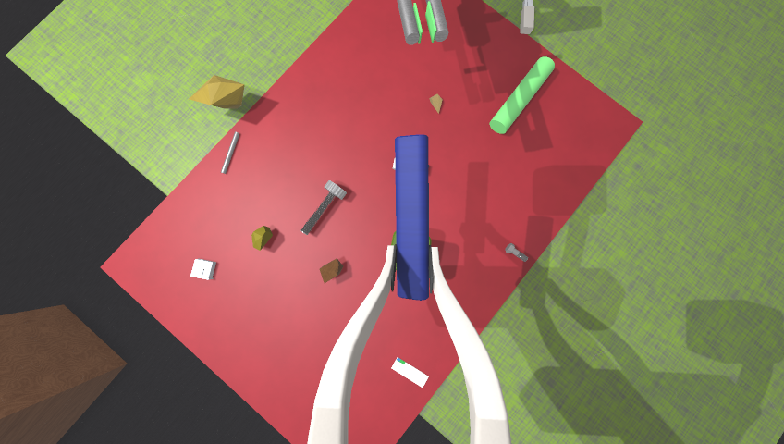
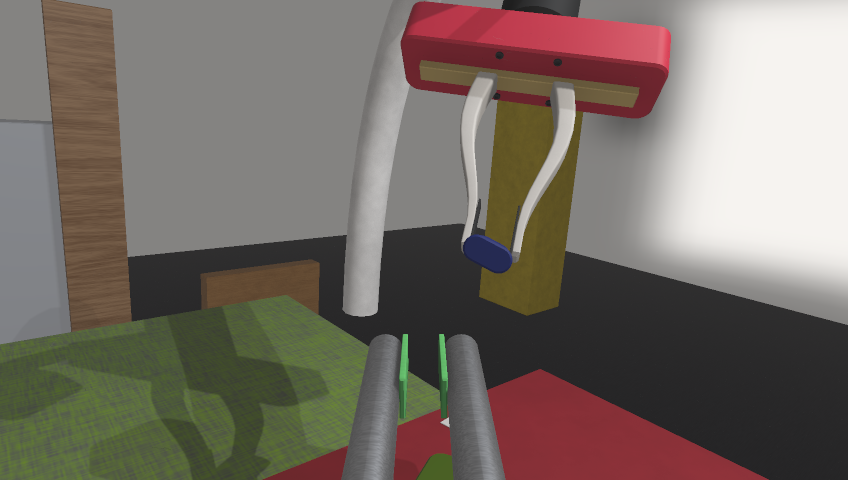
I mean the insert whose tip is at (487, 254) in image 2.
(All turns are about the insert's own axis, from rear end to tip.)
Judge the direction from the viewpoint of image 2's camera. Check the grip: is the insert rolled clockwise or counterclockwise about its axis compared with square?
clockwise

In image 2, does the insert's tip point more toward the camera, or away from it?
toward

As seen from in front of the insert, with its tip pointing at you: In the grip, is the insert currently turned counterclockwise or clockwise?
clockwise

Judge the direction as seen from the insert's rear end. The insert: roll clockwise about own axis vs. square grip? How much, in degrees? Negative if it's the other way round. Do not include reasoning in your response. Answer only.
-17.4
